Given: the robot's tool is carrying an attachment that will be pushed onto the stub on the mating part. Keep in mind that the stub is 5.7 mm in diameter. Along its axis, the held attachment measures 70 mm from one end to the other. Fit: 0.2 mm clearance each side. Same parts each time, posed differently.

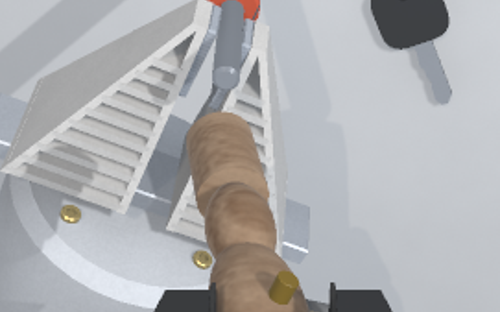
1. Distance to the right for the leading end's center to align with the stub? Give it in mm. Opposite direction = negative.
0.2

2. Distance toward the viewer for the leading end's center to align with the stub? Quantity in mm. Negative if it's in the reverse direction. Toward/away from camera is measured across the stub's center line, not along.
-1.2

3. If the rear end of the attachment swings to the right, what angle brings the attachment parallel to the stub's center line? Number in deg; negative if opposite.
-10

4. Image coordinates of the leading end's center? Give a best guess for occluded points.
[219, 139]

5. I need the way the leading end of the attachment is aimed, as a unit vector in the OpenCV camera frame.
[-0.18, -0.54, 0.82]

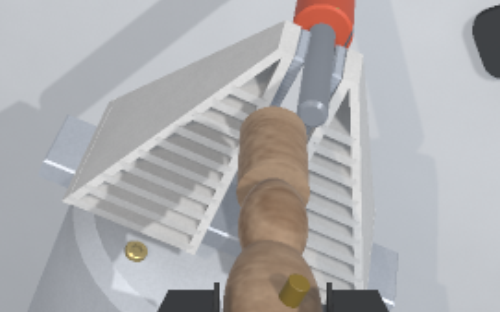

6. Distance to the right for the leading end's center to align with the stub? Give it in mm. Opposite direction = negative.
6.4

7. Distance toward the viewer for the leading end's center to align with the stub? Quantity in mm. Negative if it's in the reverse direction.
4.1

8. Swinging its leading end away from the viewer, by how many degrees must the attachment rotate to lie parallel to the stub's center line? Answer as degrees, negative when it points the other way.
1

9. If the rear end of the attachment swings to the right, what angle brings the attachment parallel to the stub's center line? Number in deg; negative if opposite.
-6

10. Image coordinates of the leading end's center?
[273, 133]

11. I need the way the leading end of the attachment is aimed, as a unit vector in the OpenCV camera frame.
[0.00, -0.56, 0.83]
